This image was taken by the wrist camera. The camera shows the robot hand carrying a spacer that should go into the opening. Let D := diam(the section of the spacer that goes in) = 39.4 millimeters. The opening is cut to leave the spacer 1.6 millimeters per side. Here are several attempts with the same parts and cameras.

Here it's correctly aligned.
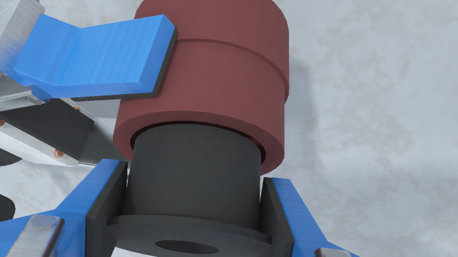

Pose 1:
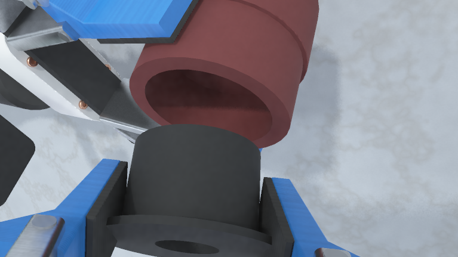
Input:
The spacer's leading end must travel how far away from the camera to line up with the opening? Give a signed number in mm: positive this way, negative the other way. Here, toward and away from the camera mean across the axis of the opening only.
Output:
-2.4
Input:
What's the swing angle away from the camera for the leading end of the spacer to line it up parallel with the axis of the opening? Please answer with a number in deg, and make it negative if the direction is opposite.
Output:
-1
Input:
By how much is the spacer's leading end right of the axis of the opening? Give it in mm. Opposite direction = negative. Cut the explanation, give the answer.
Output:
1.3
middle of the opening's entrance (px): (206, 110)
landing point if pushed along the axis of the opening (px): (209, 115)
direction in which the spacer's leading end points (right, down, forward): [0.11, -0.89, 0.44]

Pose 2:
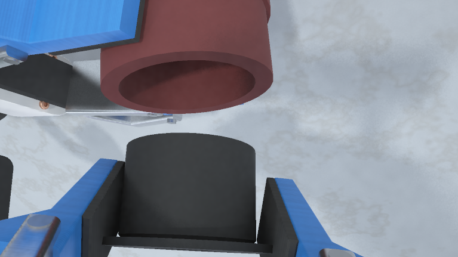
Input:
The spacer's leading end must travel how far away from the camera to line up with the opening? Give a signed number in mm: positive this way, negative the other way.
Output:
-3.0
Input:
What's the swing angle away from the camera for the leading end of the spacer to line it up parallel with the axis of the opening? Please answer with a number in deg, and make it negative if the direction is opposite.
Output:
-3
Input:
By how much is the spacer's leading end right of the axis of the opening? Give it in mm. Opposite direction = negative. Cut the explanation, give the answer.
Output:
0.1
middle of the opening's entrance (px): (186, 88)
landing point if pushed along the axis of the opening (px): (187, 92)
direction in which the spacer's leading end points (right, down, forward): [0.05, -0.95, 0.31]

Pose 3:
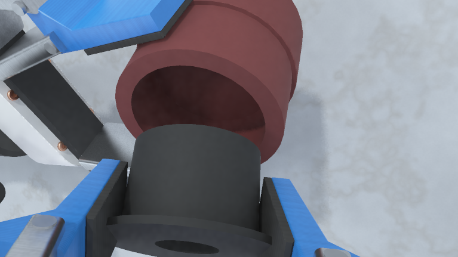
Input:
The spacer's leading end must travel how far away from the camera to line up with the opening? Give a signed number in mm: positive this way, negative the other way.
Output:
-7.7
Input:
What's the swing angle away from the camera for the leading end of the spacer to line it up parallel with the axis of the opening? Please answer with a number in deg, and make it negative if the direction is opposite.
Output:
13
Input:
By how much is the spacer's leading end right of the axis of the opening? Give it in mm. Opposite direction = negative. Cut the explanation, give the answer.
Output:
3.7
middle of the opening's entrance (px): (195, 120)
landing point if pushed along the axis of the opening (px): (201, 139)
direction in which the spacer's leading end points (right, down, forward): [0.11, -0.89, 0.44]

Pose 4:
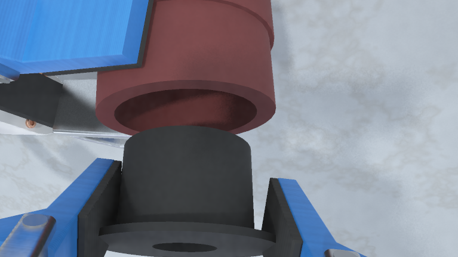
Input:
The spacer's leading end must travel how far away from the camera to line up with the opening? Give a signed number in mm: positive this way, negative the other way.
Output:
-7.6
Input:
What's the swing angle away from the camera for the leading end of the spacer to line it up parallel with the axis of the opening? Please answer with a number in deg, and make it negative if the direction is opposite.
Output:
-7
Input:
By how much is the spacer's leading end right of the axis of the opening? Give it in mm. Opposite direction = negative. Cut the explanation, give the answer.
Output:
0.3
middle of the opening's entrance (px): (185, 116)
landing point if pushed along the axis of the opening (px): (186, 124)
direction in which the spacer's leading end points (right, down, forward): [0.03, -0.91, 0.42]

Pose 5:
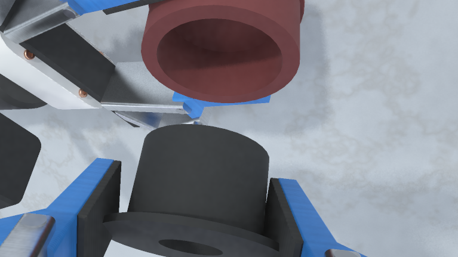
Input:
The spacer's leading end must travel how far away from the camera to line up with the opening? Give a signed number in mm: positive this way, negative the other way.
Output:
-4.5
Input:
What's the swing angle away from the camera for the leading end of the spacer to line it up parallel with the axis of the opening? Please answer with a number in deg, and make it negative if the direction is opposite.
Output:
0
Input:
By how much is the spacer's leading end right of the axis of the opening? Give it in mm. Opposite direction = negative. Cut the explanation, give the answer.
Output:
-0.8
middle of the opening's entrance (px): (218, 62)
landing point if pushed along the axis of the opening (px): (215, 70)
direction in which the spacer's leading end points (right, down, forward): [0.17, -0.88, 0.44]

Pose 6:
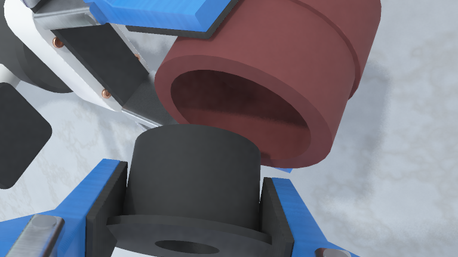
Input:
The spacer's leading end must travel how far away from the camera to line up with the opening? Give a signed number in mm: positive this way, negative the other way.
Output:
-14.8
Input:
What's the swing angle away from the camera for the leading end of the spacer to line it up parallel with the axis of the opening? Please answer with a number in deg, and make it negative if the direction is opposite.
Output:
-3
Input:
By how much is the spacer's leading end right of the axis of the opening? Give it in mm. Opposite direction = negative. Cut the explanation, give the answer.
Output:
-6.2
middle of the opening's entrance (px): (236, 119)
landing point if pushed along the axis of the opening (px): (208, 129)
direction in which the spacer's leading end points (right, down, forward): [0.11, -0.89, 0.44]

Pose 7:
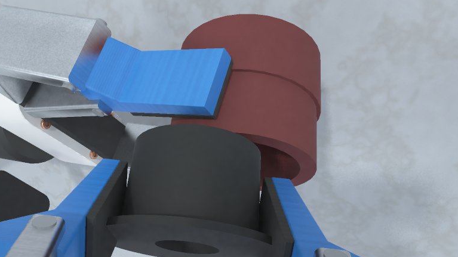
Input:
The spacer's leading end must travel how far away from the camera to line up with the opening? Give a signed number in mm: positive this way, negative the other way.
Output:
18.8
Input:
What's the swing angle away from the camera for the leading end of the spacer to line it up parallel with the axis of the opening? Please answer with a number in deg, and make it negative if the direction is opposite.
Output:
0
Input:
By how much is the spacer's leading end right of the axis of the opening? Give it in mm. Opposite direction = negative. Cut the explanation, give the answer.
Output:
-14.2
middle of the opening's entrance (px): (238, 166)
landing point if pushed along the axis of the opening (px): (199, 139)
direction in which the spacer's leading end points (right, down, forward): [0.11, -0.89, 0.44]
